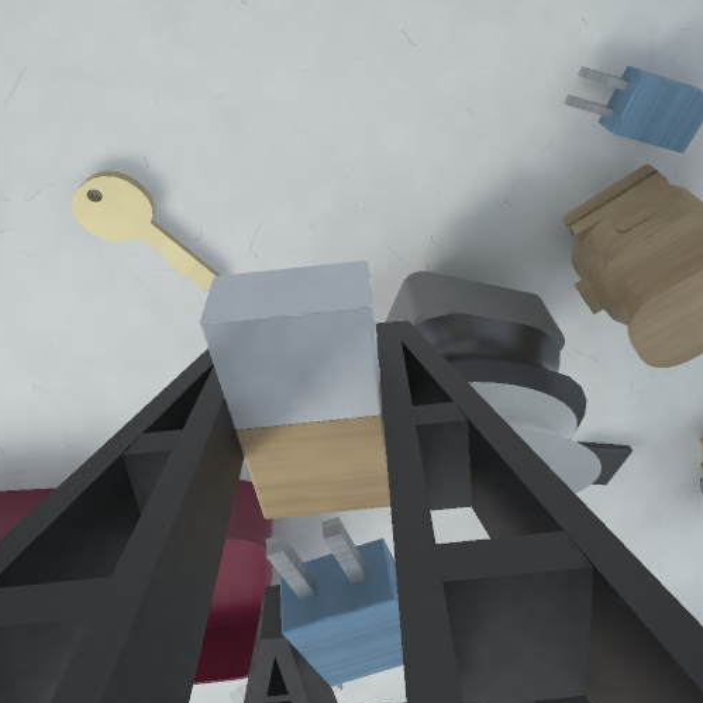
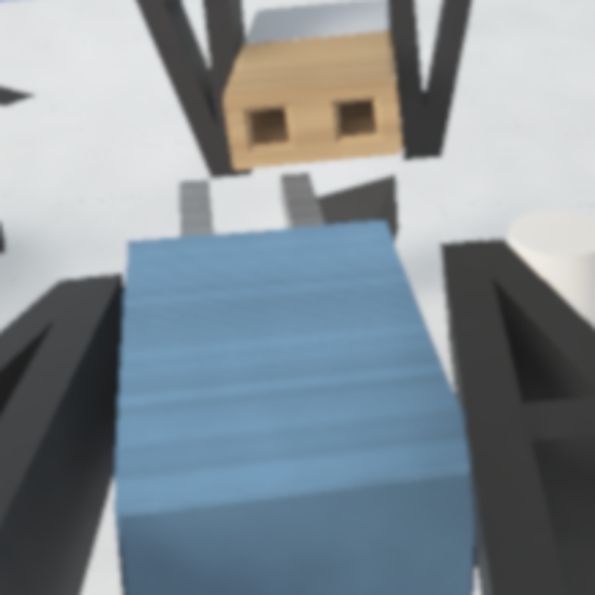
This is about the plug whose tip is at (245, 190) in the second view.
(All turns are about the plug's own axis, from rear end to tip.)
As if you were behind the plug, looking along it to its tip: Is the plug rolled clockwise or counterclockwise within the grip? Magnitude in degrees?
6° clockwise
